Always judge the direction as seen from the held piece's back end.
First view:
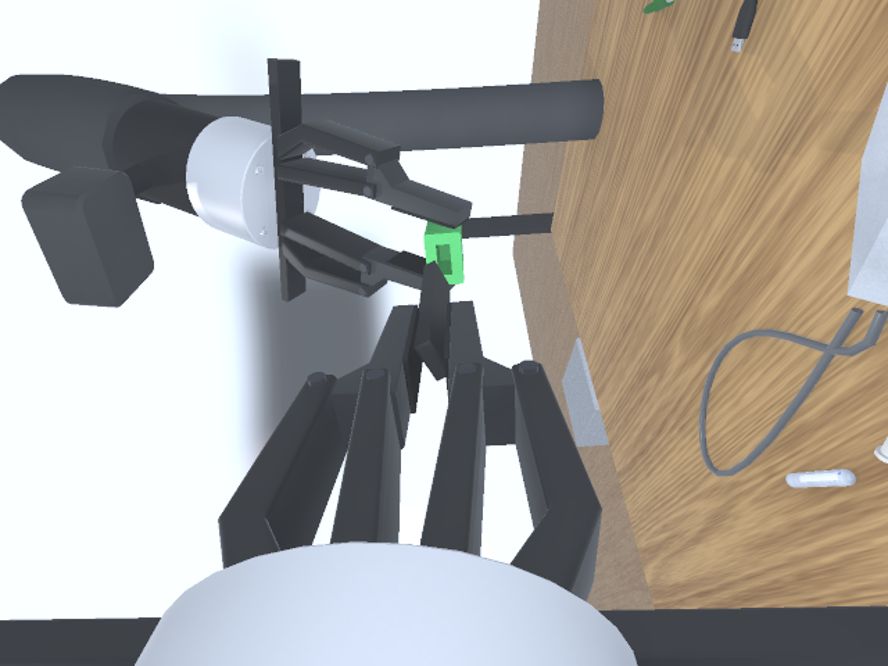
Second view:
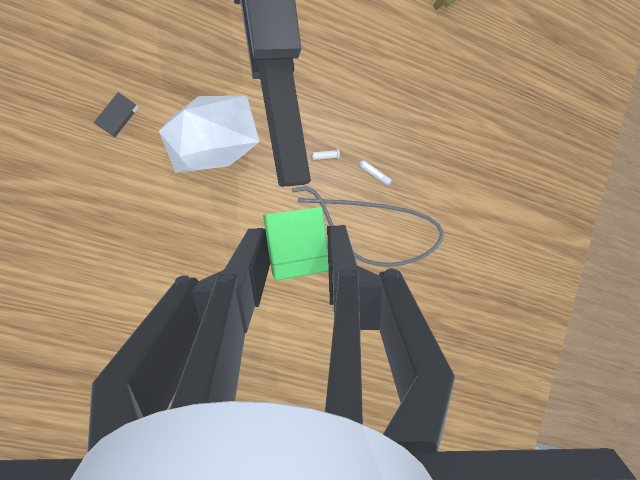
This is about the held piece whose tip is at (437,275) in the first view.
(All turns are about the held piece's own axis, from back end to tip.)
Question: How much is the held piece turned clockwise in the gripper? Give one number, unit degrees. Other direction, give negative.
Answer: -24.5
